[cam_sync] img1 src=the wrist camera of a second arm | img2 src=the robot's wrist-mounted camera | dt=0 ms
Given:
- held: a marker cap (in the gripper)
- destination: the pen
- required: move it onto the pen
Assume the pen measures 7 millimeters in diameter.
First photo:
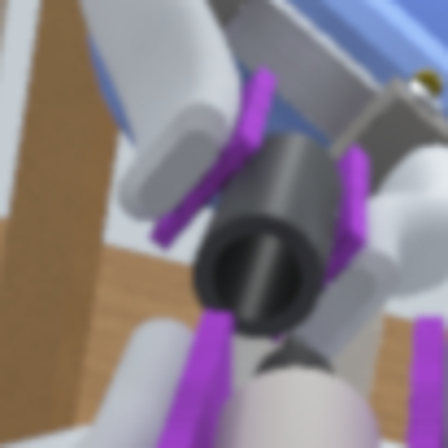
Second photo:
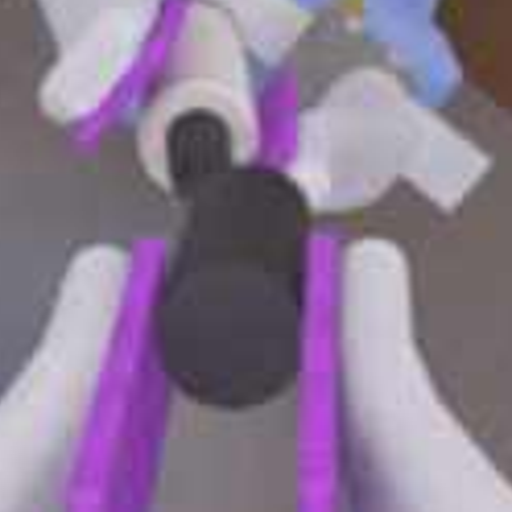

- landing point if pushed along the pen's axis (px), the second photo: (245, 193)

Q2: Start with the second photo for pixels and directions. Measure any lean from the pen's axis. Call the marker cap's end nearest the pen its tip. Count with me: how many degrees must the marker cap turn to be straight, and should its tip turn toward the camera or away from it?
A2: 2 degrees, toward the camera.

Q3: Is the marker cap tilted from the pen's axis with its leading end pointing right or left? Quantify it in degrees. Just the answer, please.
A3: right, 5 deg

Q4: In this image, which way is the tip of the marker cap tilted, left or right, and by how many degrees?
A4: Right, 5 degrees
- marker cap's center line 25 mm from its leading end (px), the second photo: (233, 317)
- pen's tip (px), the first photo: (293, 346)
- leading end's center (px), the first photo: (256, 277)
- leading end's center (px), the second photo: (250, 223)
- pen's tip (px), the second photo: (202, 195)
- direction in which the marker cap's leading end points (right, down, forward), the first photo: [-0.02, 0.28, -0.96]
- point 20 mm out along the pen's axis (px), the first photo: (292, 264)
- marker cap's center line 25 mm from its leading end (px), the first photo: (281, 200)
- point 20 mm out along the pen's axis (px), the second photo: (207, 266)
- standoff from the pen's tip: 9.2 mm

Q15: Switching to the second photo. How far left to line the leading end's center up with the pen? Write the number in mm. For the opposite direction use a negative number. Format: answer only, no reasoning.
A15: 4.0

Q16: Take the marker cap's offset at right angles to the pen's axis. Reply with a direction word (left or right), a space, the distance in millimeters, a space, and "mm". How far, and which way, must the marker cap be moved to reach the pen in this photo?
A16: left 4.0 mm
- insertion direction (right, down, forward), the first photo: [0.07, 0.32, -0.94]
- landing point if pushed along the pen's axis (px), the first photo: (255, 316)
